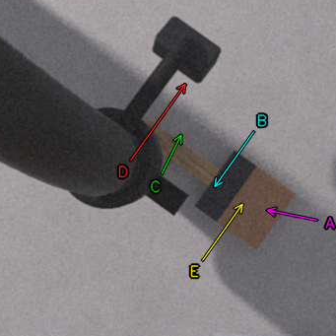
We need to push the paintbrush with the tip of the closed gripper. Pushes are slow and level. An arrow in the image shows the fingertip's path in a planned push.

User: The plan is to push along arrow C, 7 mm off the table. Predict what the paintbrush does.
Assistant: It slides, and turns clockwise by about 20° (seen from above).
